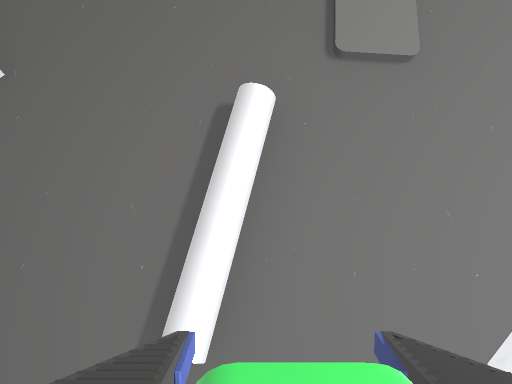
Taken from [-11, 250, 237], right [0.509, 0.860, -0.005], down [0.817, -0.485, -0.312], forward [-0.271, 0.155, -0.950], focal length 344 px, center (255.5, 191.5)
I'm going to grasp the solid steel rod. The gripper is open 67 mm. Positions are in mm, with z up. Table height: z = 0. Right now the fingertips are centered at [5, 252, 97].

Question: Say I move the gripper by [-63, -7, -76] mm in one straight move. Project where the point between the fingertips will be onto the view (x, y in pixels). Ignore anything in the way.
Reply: [213, 242]

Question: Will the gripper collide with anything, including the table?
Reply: No
